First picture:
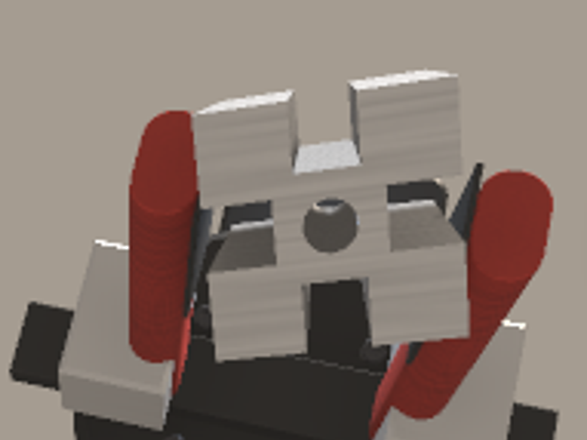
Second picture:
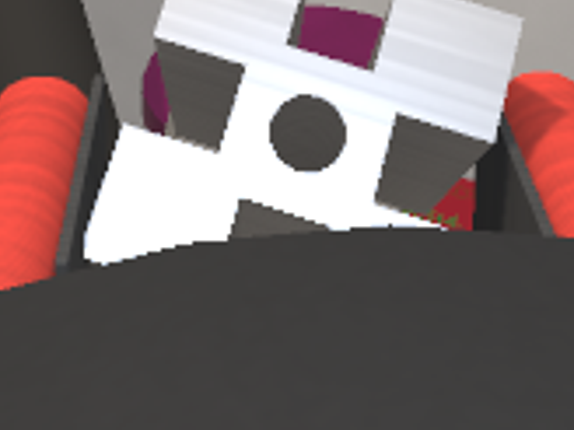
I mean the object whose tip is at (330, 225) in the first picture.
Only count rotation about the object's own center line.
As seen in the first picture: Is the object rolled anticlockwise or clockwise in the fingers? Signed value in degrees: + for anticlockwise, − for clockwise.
18
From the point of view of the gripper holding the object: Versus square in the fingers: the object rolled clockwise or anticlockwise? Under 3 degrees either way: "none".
Clockwise
